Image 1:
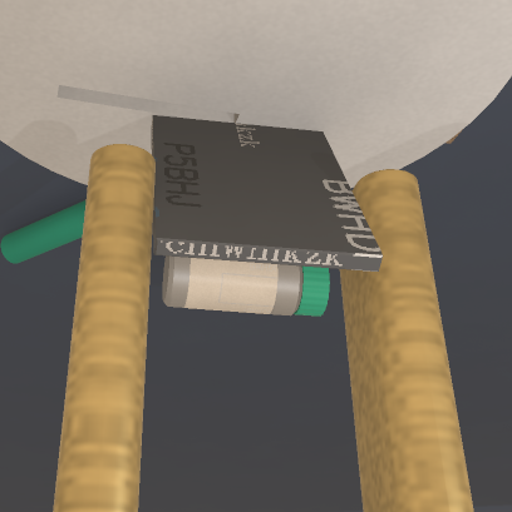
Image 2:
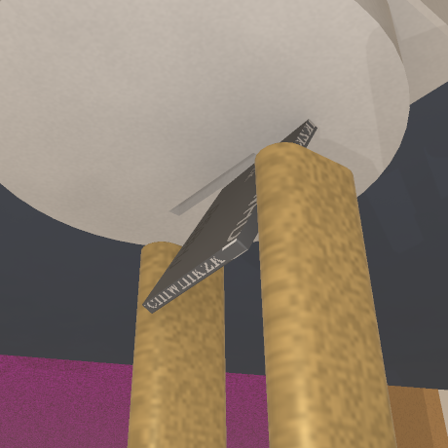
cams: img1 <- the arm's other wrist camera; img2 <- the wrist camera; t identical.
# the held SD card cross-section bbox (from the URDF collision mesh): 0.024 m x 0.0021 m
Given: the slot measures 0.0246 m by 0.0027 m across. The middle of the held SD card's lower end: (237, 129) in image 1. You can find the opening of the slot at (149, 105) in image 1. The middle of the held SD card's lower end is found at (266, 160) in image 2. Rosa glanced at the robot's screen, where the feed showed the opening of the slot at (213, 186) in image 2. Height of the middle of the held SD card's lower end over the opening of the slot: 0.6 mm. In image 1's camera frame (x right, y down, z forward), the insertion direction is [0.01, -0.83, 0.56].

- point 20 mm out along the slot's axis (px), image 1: (141, 235)
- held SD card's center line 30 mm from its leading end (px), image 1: (267, 245)
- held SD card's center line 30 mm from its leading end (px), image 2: (195, 271)
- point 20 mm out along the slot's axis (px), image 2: (213, 282)
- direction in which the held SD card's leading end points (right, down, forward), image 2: [0.41, -0.57, 0.72]
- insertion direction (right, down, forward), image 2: [0.01, -0.83, 0.56]
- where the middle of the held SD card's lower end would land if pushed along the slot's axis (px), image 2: (266, 157)
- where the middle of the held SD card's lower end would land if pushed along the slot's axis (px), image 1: (237, 126)

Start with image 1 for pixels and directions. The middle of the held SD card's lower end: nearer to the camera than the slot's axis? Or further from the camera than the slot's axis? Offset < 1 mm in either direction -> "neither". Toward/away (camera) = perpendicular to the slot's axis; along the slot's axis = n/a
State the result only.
further

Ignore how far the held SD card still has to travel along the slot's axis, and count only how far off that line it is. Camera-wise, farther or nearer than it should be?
Farther

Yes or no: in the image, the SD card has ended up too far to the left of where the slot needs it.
No

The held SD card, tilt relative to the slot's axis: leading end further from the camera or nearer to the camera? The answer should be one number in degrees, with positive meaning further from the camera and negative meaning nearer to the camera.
29

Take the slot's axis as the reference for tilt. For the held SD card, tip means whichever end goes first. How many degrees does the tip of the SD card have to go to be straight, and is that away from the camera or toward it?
29°, toward the camera

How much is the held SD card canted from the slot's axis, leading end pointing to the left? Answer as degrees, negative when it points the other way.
4

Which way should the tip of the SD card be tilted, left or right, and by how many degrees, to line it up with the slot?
Right, 4 degrees

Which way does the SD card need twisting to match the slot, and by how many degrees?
Clockwise, 5°

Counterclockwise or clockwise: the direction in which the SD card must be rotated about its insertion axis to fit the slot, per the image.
clockwise
